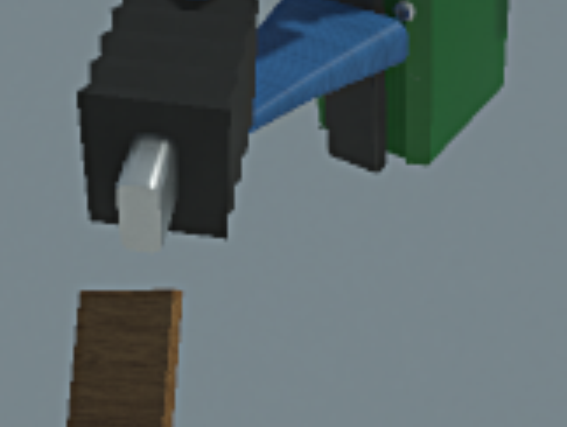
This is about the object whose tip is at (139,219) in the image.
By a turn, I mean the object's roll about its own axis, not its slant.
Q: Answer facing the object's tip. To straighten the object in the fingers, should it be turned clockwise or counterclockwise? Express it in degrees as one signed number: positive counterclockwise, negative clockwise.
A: 7.7
